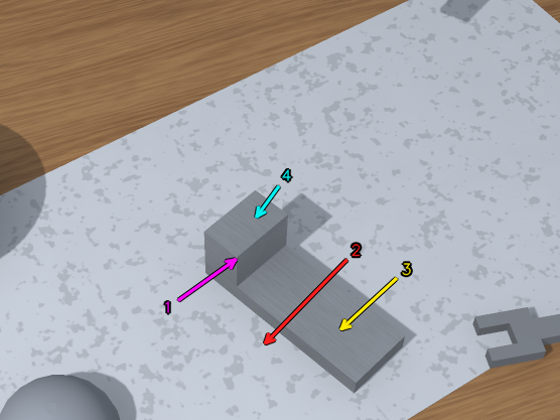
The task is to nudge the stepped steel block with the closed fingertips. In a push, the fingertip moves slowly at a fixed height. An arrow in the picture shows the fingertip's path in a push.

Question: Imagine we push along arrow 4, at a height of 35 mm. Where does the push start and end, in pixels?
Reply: From [278, 187] to [256, 216]

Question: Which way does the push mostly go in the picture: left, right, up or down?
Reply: down

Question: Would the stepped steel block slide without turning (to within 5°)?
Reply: No
